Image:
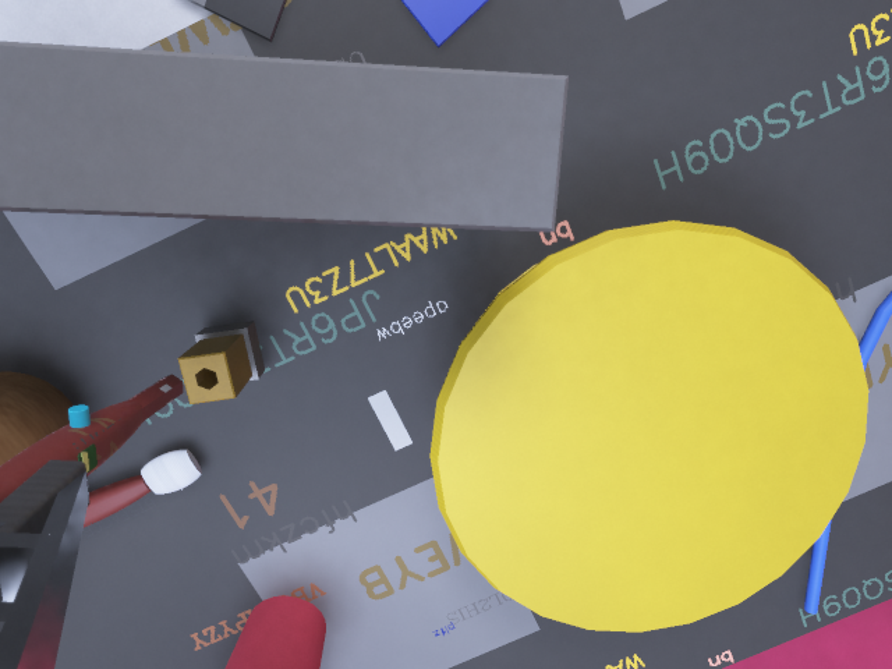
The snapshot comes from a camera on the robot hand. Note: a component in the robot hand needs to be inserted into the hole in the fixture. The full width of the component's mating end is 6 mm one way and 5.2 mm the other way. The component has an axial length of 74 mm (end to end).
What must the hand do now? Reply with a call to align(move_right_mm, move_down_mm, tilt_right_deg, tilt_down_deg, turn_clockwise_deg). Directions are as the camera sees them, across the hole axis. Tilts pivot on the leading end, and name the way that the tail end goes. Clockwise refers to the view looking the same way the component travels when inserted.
align(3.0, 3.4, 8, 0, -11)
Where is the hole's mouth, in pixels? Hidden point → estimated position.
[206, 378]
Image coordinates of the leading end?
[173, 385]
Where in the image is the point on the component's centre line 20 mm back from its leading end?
[120, 420]
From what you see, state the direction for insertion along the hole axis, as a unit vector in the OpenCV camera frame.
[-0.07, -0.27, 0.96]
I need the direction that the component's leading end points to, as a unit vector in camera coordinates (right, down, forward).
[0.07, -0.27, 0.96]
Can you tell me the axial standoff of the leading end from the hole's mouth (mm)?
14
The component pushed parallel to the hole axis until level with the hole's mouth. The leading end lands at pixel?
[193, 366]
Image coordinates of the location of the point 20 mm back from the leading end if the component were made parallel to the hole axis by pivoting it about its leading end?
[134, 420]
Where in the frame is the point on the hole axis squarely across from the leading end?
[188, 398]
